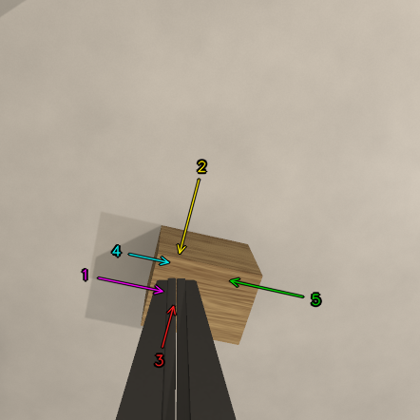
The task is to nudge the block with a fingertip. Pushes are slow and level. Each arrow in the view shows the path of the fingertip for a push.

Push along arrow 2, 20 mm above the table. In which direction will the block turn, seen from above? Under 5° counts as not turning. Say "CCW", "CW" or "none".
CCW
